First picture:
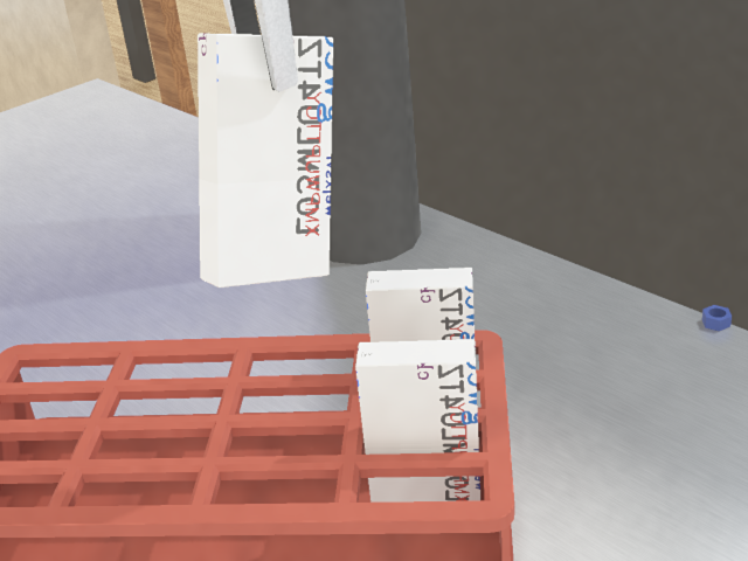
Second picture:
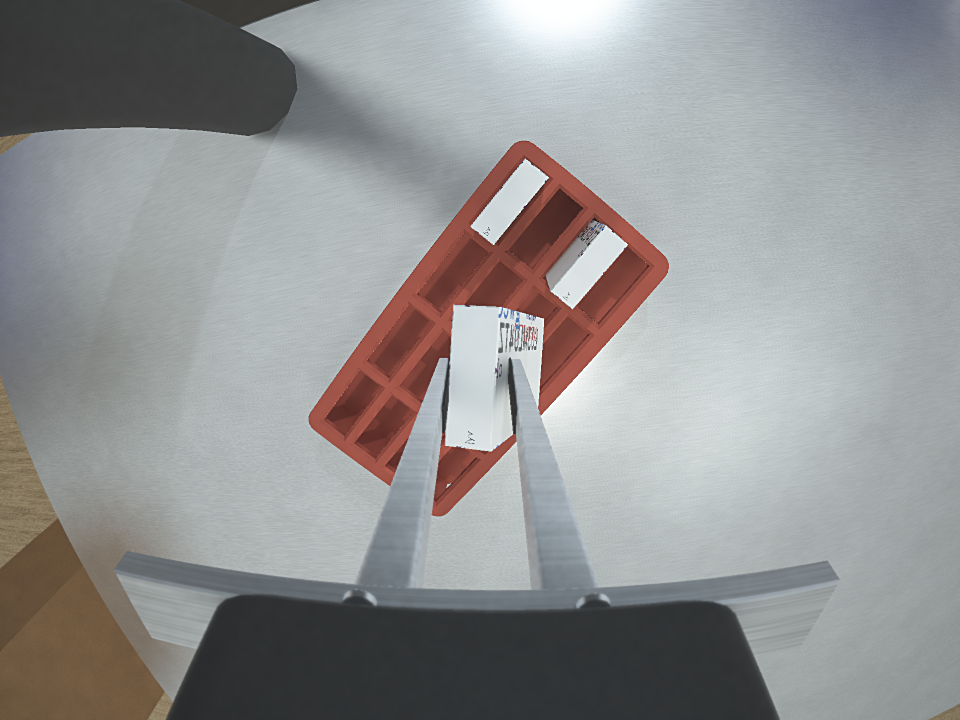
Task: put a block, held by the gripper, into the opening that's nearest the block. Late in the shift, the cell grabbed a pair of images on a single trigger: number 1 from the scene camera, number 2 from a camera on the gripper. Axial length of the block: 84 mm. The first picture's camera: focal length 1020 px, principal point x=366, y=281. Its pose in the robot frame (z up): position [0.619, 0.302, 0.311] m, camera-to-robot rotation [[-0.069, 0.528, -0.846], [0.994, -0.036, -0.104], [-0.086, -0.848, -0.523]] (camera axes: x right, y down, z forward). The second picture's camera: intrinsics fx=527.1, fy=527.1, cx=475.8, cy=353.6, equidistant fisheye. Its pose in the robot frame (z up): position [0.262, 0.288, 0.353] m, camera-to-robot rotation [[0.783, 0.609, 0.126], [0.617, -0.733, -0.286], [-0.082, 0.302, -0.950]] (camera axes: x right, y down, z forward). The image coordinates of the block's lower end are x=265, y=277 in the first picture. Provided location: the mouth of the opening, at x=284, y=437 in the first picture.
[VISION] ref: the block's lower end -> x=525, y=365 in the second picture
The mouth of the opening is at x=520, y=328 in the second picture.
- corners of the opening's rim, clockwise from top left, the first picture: x=230, y=424, x=344, y=421, x=340, y=451, x=222, y=453
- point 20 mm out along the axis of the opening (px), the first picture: x=277, y=397
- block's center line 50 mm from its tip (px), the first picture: x=266, y=136
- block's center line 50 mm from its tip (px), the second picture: x=498, y=371
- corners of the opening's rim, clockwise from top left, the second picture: x=534, y=289, x=557, y=308, x=507, y=366, x=484, y=348
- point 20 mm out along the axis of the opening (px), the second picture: x=520, y=337
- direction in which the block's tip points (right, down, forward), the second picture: [0.28, -0.02, 0.96]
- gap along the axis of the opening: 74.5 mm
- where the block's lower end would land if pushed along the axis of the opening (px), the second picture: x=524, y=325
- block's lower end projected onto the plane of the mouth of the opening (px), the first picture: x=291, y=437
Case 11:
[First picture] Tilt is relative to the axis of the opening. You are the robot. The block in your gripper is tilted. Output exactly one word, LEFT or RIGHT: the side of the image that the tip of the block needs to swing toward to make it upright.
RIGHT
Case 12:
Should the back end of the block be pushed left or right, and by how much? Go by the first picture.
Left, 9.2°
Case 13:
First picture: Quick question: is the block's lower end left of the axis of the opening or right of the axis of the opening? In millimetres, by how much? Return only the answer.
right, 2.8 mm
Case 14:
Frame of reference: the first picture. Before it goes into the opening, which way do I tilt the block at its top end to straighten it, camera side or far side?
Camera side
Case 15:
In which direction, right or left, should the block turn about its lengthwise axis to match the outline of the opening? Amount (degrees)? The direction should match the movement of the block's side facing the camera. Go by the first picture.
left, 37.5 degrees
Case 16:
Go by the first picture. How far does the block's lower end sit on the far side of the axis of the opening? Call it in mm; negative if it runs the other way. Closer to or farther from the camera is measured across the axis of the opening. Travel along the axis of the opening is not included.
-1.0
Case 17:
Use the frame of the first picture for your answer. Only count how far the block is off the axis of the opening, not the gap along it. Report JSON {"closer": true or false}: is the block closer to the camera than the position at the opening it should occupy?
{"closer": true}
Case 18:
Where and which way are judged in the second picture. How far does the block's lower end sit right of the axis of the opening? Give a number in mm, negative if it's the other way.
2.1
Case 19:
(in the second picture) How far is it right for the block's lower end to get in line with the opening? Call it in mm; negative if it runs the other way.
-2.1
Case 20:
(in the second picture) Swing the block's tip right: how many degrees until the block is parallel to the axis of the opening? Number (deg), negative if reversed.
-11.8
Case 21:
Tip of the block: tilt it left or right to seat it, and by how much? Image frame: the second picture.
Left by 11.8°
